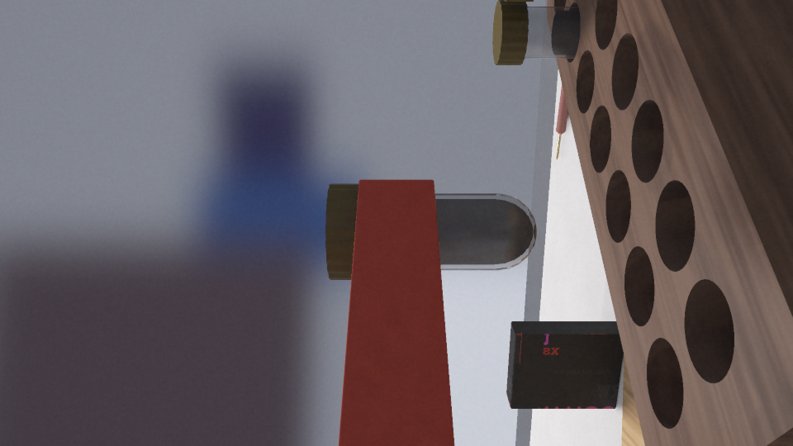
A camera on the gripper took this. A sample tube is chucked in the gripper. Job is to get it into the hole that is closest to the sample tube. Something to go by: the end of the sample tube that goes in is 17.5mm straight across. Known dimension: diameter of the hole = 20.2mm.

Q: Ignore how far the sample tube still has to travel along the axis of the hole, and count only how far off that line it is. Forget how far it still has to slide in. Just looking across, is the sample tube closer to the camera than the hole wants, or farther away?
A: farther away
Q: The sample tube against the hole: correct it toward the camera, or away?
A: toward the camera
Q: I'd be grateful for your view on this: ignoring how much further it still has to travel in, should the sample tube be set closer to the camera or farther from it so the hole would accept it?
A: closer
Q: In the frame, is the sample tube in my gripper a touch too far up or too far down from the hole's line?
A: down
